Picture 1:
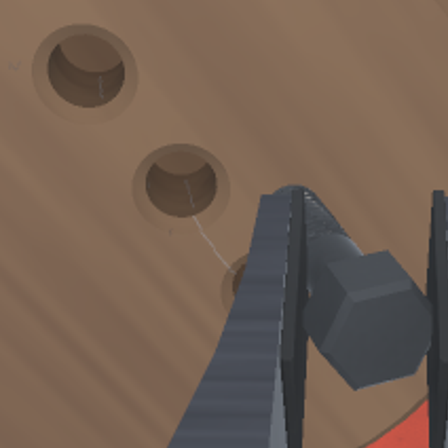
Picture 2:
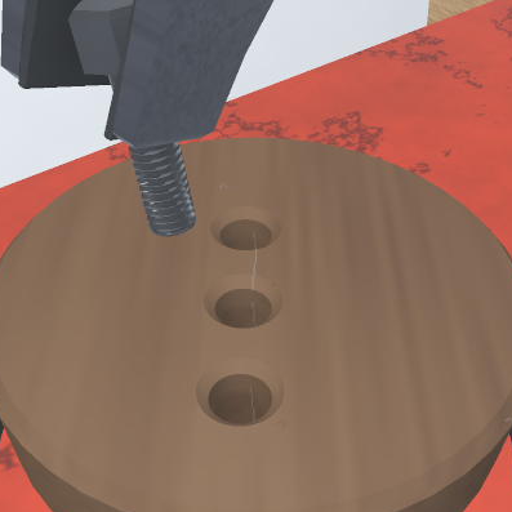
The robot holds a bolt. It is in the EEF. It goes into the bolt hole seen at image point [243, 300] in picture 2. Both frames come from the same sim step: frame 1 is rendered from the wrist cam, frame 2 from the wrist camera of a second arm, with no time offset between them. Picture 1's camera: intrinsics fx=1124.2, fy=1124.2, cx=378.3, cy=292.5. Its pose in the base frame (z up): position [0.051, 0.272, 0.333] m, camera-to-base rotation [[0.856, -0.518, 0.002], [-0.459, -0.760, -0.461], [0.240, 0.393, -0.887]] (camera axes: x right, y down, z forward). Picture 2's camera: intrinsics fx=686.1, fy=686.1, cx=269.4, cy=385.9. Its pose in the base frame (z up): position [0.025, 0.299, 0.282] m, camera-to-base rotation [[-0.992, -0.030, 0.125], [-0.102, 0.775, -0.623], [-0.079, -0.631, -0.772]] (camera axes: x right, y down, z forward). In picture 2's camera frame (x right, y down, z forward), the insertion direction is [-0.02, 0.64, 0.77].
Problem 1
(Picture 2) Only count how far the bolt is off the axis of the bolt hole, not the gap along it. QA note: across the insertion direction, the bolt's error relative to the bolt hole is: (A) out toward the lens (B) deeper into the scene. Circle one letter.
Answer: B

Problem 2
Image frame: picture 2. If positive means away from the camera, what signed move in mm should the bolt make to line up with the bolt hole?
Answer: -7 mm

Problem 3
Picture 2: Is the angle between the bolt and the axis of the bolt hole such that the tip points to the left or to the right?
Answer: right

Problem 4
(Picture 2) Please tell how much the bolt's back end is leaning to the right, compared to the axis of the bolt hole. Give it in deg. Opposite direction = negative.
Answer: -8

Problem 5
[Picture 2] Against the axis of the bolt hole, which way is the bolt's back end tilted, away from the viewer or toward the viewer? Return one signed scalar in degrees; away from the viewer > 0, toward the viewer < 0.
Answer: 9

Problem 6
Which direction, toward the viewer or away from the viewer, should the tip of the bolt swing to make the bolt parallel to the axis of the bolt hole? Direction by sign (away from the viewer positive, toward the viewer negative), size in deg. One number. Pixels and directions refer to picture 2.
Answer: 9
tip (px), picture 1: (290, 210)
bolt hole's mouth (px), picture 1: (181, 189)
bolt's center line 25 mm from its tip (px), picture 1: (383, 337)
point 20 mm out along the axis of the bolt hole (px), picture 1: (183, 276)
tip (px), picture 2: (173, 225)
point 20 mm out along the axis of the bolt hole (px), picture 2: (241, 159)
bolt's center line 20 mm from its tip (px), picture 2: (131, 54)
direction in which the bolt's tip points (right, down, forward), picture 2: [0.13, 0.74, 0.66]
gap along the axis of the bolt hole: 7 mm
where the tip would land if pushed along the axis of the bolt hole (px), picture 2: (178, 268)
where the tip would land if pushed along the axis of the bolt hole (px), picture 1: (284, 184)
